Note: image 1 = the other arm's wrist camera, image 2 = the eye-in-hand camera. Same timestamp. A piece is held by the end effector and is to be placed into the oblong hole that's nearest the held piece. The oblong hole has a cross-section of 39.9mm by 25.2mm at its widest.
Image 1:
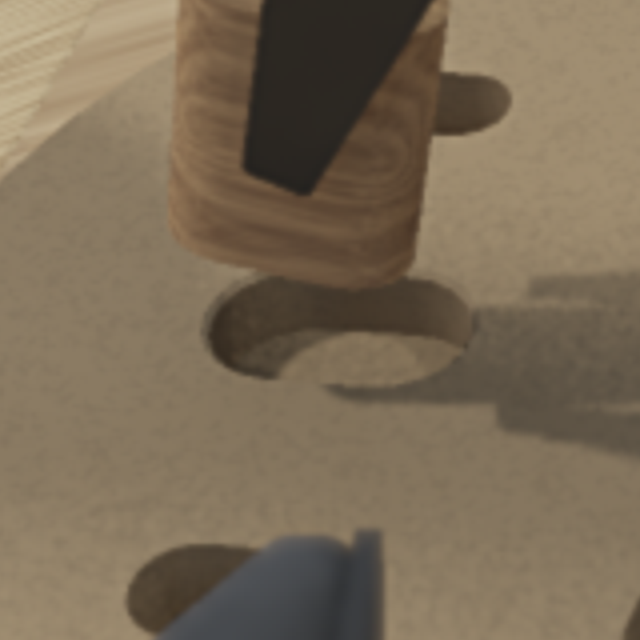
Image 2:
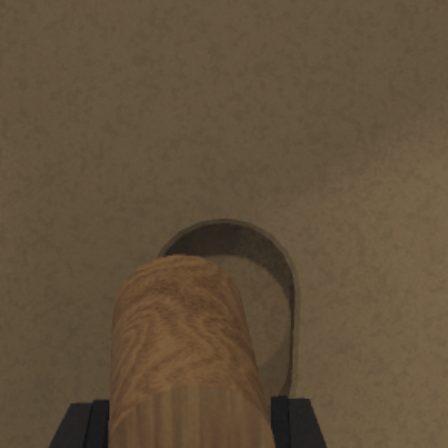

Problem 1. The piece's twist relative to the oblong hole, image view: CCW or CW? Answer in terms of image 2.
CCW
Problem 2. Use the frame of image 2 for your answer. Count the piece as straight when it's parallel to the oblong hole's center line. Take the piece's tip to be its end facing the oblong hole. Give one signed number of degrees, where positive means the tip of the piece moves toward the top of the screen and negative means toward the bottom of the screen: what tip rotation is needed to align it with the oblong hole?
-13
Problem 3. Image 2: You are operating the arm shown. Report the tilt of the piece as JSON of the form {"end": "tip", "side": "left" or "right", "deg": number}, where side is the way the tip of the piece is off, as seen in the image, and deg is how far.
{"end": "tip", "side": "left", "deg": 6}
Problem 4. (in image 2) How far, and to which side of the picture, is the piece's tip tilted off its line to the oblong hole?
6° to the left
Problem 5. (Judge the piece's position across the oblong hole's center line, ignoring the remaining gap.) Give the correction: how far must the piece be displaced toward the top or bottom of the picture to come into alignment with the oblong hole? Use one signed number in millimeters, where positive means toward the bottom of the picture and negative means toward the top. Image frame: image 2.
+2.1 mm
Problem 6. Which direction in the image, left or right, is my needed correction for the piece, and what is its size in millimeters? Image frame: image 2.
Right, 6.1 mm
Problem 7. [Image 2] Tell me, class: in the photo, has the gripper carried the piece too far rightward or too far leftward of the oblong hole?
It has carried it too far leftward.
